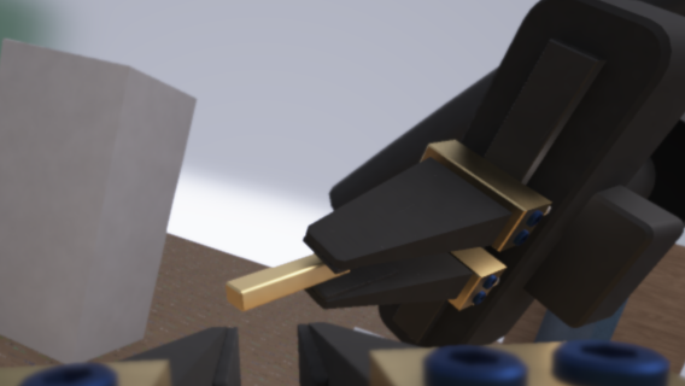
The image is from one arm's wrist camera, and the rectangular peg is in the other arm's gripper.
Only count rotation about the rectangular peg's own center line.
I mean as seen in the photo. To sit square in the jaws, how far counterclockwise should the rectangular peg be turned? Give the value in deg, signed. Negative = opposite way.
-23
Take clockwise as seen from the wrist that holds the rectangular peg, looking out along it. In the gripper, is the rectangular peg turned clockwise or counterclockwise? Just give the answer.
clockwise
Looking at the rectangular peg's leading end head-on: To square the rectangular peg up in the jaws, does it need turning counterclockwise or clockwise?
clockwise
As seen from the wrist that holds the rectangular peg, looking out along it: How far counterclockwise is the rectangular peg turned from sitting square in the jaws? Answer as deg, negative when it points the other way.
-23
